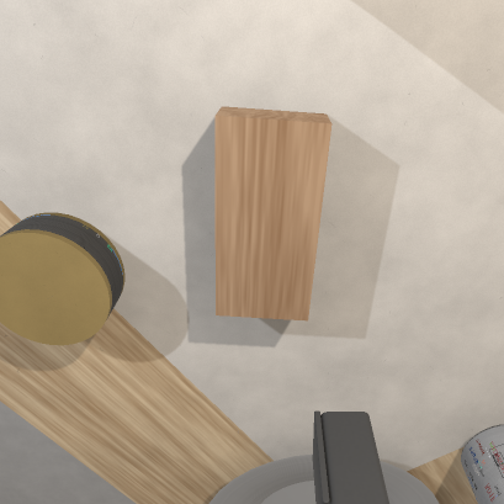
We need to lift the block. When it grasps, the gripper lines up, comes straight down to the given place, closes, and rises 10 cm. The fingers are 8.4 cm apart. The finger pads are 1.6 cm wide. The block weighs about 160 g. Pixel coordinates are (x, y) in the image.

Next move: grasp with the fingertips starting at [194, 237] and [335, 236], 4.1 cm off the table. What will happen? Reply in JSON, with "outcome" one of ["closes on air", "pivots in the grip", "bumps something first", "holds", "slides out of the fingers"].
{"outcome": "closes on air"}
